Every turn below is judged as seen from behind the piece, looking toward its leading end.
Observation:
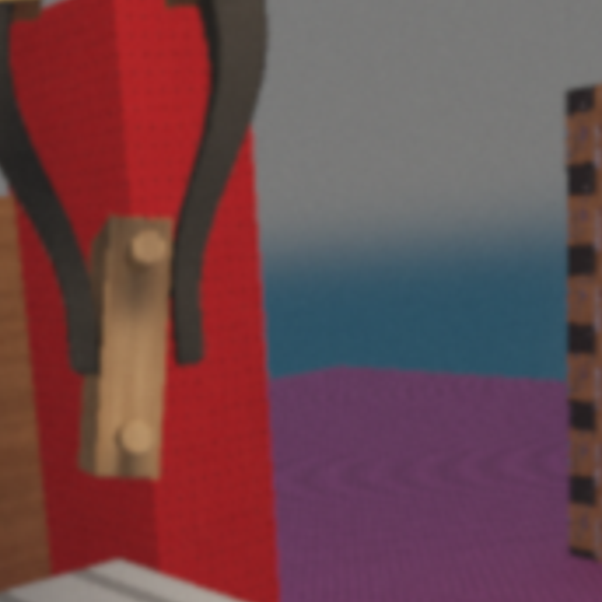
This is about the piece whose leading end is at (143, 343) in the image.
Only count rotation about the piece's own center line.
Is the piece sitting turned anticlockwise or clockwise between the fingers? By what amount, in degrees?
8.6° anticlockwise

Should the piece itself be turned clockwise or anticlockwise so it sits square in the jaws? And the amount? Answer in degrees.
8.6° clockwise
